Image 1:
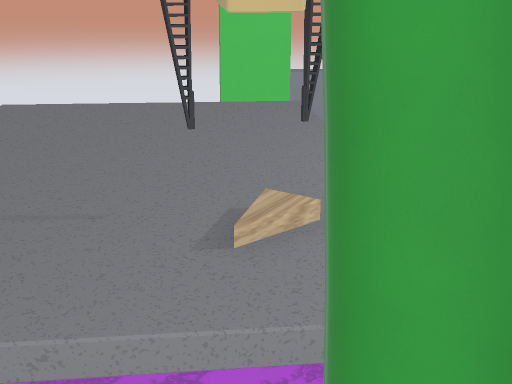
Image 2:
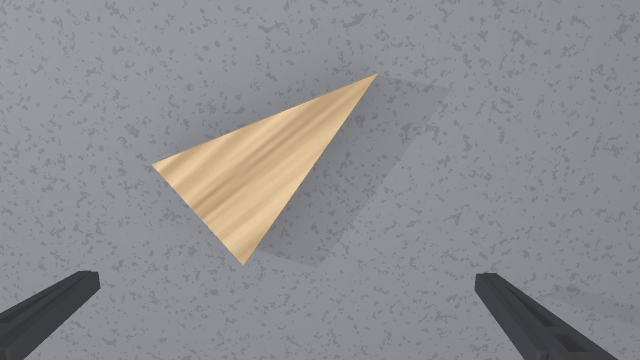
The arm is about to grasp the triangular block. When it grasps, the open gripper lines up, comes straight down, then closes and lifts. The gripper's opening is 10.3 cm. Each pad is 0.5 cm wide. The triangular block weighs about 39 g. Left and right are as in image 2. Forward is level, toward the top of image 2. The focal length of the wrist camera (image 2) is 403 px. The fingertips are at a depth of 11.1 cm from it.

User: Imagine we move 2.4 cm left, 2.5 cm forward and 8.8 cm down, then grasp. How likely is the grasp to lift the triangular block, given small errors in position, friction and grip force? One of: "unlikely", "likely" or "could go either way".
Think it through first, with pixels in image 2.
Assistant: Open fingertips: (143, 142) and (360, 143)
Their height above the table: 0.6 cm
Way in: clear.
The fingers overlap it by 1.4 cm from their tips.
Width at the pads: 6.2 cm
Once gripped, the pads press on it about 15° from head-on.
Weight: about 39 g
Center of mass: (258, 166), 1.1 cm horizontally from the middle of where it's gripped
The pads can hold that.
Answer: likely
